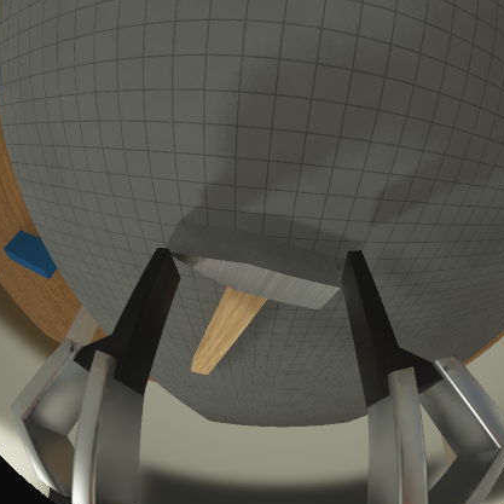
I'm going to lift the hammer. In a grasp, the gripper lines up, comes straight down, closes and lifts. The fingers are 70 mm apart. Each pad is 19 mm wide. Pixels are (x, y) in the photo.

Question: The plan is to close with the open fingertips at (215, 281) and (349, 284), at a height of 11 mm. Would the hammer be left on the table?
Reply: No
